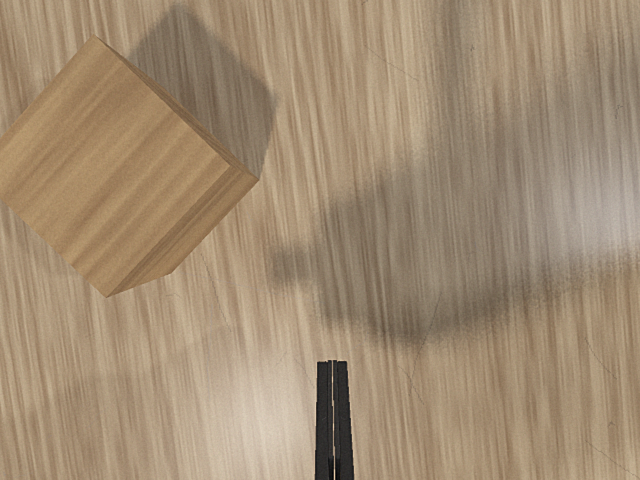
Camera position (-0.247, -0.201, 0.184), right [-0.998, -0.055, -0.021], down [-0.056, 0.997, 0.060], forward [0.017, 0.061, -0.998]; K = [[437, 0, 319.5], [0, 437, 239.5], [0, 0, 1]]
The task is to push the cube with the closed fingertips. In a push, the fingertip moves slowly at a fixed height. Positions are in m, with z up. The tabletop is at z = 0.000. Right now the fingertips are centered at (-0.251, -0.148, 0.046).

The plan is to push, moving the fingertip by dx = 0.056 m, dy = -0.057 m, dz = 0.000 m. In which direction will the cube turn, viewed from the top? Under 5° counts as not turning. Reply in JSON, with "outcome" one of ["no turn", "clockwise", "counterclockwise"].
{"outcome": "counterclockwise"}

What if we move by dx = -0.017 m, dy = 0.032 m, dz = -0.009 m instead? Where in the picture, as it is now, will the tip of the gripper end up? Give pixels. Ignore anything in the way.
(376, 463)

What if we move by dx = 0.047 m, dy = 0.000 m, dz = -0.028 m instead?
(209, 344)

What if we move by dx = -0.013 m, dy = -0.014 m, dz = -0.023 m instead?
(367, 322)

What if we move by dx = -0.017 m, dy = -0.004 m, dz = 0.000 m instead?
(384, 371)

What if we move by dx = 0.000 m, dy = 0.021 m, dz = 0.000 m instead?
(328, 443)

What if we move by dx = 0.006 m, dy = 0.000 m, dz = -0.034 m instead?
(316, 347)

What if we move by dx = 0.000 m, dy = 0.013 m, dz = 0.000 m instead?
(330, 419)
